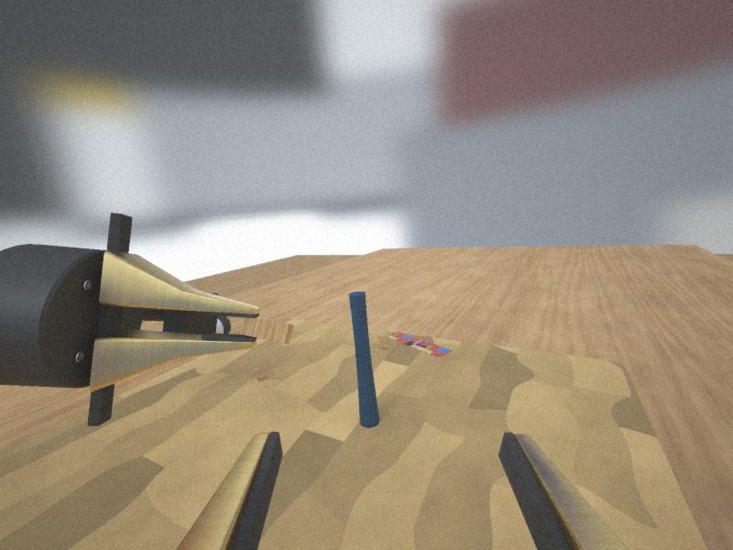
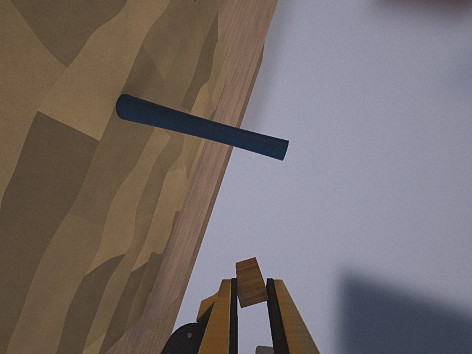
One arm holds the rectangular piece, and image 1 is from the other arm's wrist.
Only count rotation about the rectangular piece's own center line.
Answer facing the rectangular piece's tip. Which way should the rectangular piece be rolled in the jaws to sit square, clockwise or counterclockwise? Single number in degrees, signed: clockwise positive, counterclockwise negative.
-16
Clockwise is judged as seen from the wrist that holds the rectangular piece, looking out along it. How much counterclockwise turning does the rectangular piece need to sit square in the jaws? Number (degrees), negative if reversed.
-16
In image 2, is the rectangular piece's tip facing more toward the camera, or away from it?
Away
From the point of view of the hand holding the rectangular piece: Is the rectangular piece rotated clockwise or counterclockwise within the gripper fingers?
Counterclockwise
